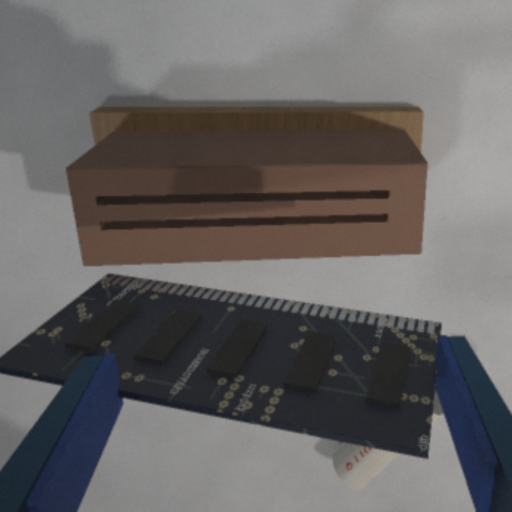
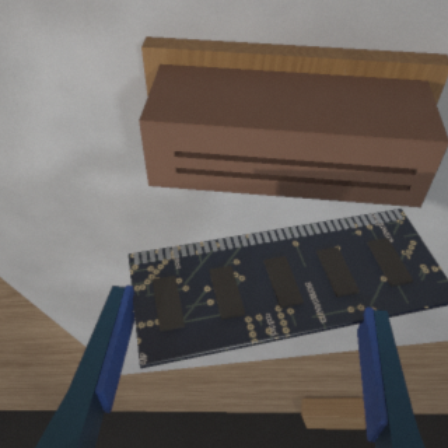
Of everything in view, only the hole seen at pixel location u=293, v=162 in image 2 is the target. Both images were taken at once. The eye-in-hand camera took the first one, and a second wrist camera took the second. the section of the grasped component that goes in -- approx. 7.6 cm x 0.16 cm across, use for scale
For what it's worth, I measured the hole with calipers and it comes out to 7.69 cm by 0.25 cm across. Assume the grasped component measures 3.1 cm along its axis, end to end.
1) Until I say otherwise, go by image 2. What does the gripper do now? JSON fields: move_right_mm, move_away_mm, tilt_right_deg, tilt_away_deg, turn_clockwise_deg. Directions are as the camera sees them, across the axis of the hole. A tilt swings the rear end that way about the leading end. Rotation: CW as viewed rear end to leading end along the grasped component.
{"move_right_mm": 6.1, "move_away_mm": 3.5, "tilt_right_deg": -18, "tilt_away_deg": -1, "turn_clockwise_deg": 0}
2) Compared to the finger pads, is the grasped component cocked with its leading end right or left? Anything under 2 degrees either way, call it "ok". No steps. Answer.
Left
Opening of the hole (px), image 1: [249, 221]
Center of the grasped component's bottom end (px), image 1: [264, 298]
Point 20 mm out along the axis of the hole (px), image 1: [240, 259]
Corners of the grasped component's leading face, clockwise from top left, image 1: [115, 273], [434, 321], [433, 327], [116, 279]
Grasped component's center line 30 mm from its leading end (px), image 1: [192, 405]
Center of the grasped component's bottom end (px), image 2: [270, 231]
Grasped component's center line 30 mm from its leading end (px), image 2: [308, 330]
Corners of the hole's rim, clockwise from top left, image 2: [176, 151], [415, 168], [413, 174], [177, 157]
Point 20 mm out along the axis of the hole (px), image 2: [293, 208]
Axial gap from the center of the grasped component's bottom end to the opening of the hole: 0.0320 m
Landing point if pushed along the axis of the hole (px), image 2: [274, 154]
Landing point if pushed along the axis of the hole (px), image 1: [273, 230]
